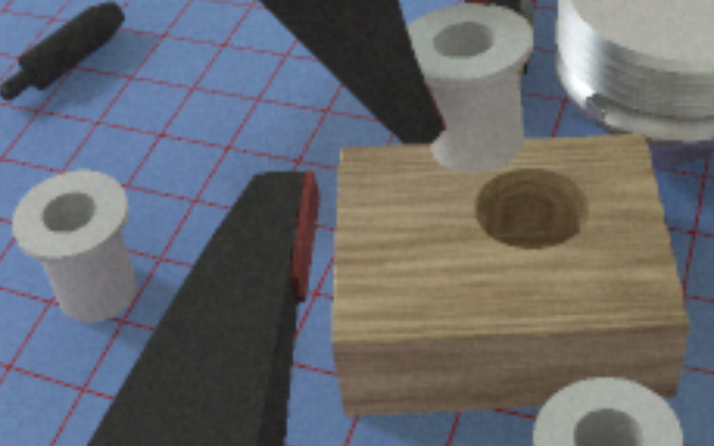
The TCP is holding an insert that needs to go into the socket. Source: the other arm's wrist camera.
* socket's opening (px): [531, 207]
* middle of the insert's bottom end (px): [477, 141]
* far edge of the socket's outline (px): [530, 168]
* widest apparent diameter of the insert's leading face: 93 px
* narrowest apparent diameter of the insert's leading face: 58 px
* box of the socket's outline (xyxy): [474, 168, 588, 249]
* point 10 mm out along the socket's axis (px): [532, 172]
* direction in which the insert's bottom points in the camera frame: [0.07, 0.77, 0.63]
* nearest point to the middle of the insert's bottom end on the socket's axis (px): [532, 167]
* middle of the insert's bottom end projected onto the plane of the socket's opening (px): [478, 182]
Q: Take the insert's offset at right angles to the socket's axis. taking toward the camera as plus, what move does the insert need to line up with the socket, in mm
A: +7.6 mm
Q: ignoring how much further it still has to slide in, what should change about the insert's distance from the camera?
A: make it closer
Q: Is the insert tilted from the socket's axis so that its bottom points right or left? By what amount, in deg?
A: right, 5°
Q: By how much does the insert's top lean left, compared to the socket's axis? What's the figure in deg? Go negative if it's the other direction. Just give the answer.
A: 5
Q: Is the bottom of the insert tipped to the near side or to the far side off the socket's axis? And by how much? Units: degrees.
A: near side, 3°
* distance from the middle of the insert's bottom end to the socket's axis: 13.5 mm
